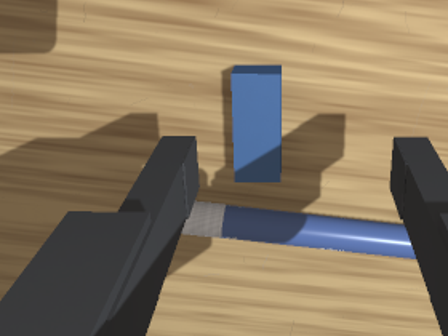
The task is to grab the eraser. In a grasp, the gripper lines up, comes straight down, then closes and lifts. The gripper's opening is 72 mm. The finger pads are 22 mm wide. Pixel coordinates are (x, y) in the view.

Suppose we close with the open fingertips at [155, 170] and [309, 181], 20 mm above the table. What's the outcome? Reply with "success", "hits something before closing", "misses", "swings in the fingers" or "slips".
misses
